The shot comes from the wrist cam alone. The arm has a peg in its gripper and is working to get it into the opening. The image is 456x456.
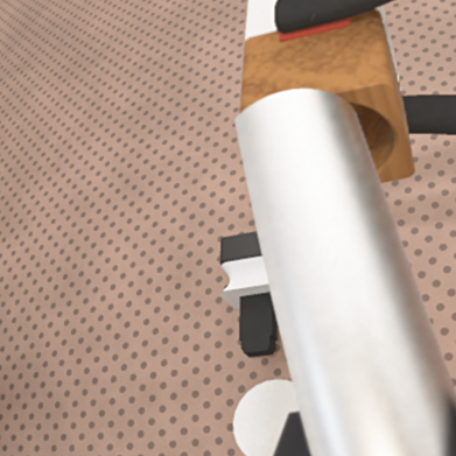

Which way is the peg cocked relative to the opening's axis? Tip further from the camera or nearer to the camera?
Nearer
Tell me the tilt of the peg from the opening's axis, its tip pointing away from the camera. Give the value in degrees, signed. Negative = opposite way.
-3
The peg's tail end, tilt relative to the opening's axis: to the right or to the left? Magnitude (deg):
Right, 11°
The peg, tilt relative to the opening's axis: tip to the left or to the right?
Left
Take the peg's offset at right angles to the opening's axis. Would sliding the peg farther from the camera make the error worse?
No
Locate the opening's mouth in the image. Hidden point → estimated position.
(332, 148)
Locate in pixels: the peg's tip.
(290, 134)
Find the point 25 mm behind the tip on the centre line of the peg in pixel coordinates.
(311, 210)
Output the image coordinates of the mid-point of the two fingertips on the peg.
(397, 420)
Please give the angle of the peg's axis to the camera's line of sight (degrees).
51°
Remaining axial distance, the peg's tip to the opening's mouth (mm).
6.4 mm
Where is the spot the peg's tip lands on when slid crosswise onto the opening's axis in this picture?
(333, 165)
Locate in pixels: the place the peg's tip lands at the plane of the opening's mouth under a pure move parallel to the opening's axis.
(290, 117)
